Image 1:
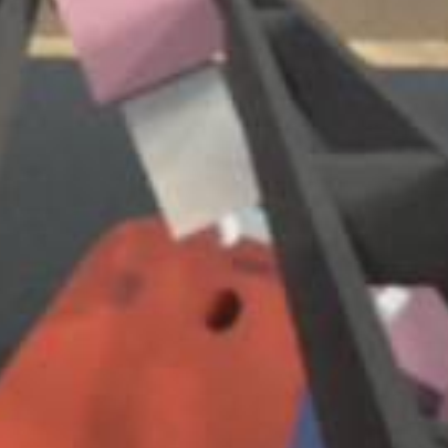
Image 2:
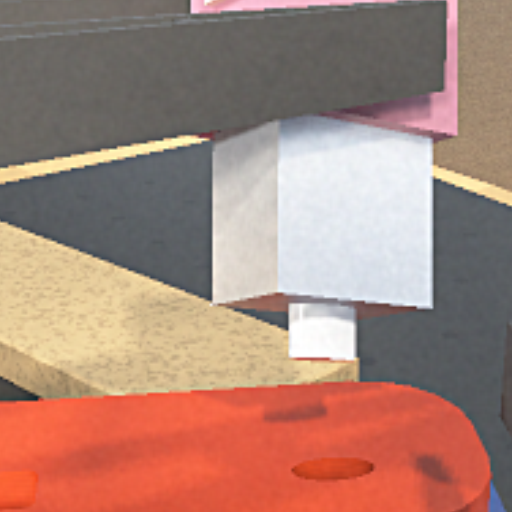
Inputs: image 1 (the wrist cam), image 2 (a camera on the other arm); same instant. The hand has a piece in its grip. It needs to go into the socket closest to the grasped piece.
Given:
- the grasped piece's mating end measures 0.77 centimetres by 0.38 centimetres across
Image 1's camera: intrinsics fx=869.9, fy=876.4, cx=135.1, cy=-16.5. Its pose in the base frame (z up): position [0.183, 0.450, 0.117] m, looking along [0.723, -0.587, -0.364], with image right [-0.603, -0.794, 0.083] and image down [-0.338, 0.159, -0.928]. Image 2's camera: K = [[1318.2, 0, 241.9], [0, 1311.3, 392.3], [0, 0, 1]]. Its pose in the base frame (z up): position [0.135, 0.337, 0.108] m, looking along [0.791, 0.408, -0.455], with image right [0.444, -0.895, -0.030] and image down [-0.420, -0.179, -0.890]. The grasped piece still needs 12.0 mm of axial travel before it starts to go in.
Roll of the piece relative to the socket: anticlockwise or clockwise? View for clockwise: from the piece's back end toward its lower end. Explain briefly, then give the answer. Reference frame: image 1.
Across its lower end, its midline runs from [209, 239] to [237, 227]
Matched to the socket, that would run from [209, 235] to [237, 230]
So it's rolled about 29° anticlockwise
=> Anticlockwise
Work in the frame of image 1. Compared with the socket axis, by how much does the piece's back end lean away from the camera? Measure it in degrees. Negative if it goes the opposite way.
11
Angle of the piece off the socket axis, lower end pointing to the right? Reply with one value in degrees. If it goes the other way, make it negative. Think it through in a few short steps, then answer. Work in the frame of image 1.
Lower end at [223, 233]
30 mm back along its center line: [132, 4]
If it were straight, that would be at [256, 5]
The difference has a component of 127.5 px to the left
At about 8.77 px/mm, that's 127.5 / 8.77 = 14.5 mm
Its back end leans asin(14.5 / 30) = 29° that way, so its lower end points to the right
=> 29
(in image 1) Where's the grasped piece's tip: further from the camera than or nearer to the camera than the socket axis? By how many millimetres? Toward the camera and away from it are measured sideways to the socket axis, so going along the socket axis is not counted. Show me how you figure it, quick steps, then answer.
Image 1: lower end at [223, 233], socket at [222, 309]
Image 2: lower end at [322, 359], socket at [333, 468]
Let g be the gap along the axis, d the offset away from image 1's camera, and s the offset to the right in image 1
s ≈ -1.3 mm
In image 1 it looks 8.6 mm out along the axis: 0.76 g + 0.65 d = 8.6
In image 2 it looks -1.1 mm across the axis (right is positive): 0.95 d + 0.33 s = -1.1
Solving: g = 11.9 mm, d = -0.7 mm
=> 0.7 mm nearer
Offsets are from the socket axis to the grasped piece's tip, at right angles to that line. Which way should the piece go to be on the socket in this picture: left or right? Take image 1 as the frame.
right
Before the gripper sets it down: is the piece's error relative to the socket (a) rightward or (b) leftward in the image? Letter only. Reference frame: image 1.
b
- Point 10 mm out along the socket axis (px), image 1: [232, 244]
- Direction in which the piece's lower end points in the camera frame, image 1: [0.37, 0.92, 0.09]
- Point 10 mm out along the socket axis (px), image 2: [333, 381]
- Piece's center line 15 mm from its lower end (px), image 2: [322, 210]
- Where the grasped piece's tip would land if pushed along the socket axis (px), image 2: [322, 464]
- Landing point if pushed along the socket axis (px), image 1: [212, 311]
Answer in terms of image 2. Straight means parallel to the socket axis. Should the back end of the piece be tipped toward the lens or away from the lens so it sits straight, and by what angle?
Toward the lens, 31°
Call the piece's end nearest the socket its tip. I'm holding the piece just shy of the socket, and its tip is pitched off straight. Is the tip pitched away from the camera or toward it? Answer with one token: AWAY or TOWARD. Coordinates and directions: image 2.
TOWARD
